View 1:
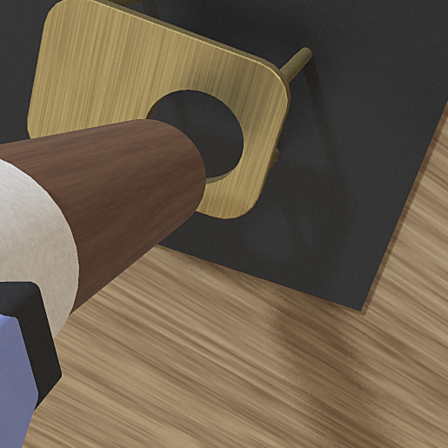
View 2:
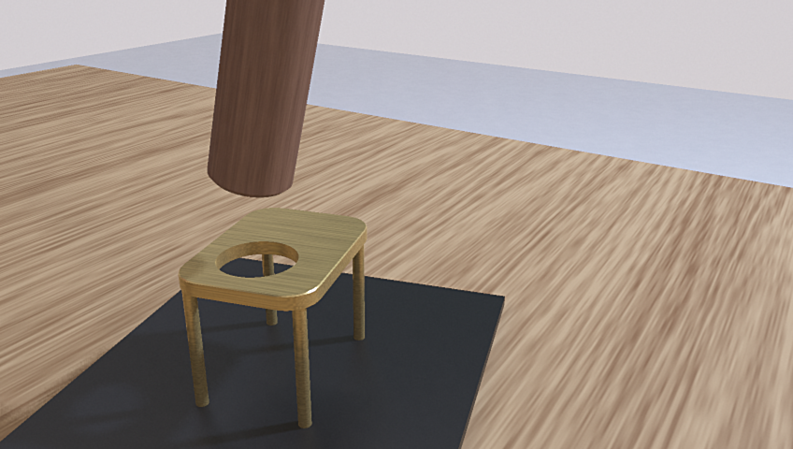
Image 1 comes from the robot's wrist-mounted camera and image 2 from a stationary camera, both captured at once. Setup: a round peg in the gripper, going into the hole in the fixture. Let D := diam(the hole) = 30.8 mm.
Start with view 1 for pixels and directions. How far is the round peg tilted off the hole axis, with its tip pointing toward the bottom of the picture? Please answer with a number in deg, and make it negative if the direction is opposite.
12
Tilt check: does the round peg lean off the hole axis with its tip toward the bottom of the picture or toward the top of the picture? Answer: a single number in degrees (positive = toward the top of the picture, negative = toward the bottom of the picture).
-12
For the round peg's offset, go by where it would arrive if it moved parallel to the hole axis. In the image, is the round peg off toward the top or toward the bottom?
Bottom
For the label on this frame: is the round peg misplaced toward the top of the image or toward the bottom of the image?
Bottom
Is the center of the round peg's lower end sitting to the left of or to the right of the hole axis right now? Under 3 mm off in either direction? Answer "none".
none
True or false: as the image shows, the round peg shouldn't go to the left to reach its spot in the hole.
True
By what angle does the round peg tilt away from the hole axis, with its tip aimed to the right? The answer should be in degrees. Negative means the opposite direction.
-5
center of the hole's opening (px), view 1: (193, 138)
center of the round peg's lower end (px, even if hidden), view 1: (149, 175)
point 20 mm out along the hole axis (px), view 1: (170, 159)
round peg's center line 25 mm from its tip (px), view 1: (112, 192)
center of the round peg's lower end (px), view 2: (249, 180)
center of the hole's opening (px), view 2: (257, 258)
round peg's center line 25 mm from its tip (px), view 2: (259, 115)
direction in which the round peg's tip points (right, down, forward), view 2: [-0.22, 0.87, 0.45]
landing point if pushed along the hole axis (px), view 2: (255, 256)
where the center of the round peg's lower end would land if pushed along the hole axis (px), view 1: (188, 141)
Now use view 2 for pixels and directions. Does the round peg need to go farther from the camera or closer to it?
Closer to the camera, by 2.0 mm.
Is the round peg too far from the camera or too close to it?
Too far from the camera, by 2.0 mm.
